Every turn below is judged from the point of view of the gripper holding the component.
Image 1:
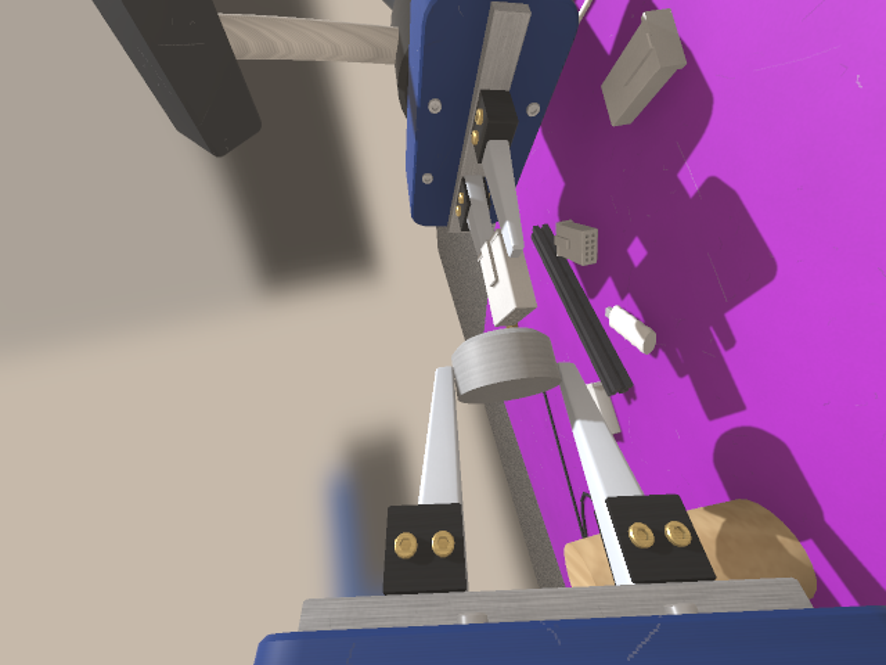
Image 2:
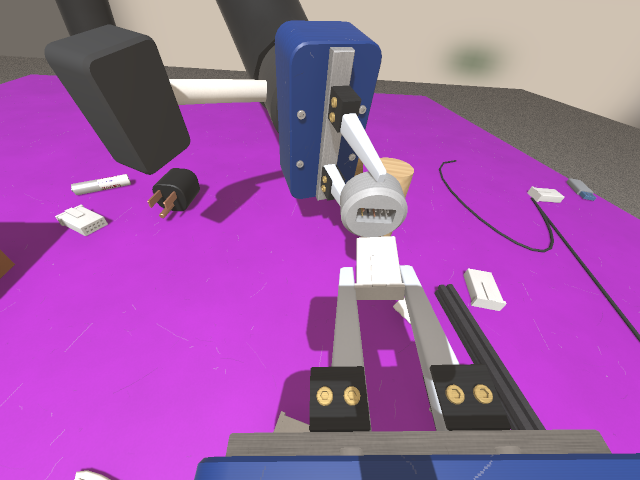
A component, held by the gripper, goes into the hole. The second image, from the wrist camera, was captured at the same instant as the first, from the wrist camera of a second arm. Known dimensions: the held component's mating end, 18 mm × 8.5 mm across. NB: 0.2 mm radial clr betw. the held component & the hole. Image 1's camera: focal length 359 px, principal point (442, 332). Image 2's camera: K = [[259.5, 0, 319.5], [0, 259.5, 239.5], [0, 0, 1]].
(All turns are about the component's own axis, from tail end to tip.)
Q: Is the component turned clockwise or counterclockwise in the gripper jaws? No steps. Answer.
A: Counterclockwise
